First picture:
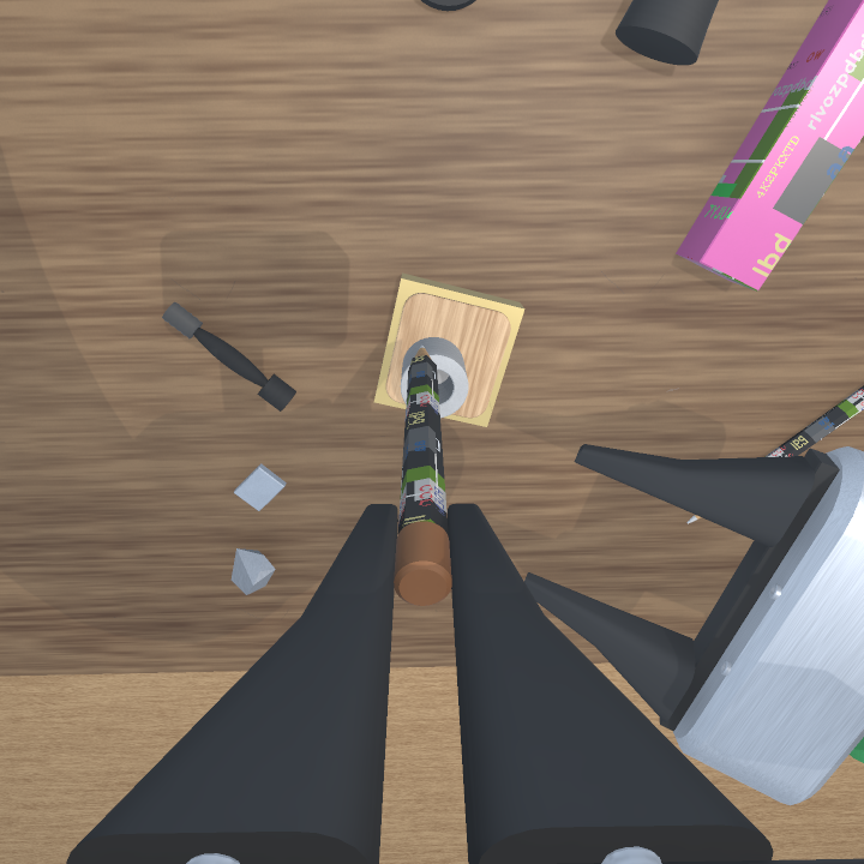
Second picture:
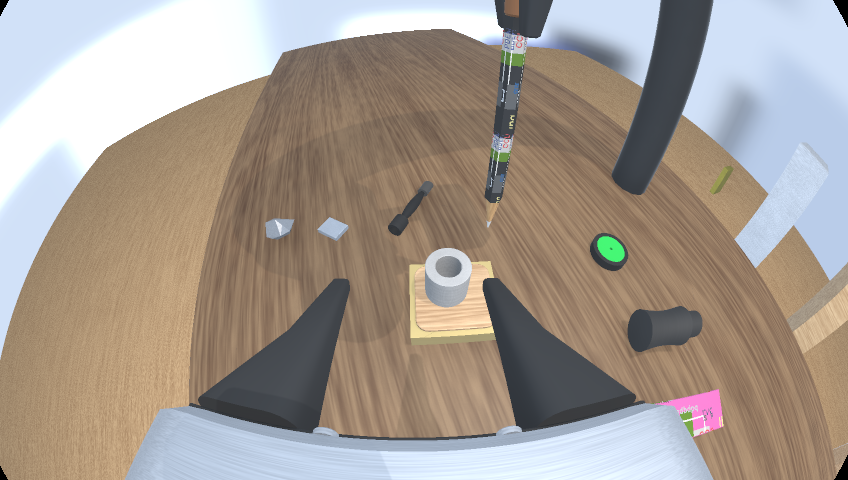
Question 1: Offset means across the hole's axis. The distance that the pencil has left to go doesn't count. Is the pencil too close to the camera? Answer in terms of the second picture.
No.
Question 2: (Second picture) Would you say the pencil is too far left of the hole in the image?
No
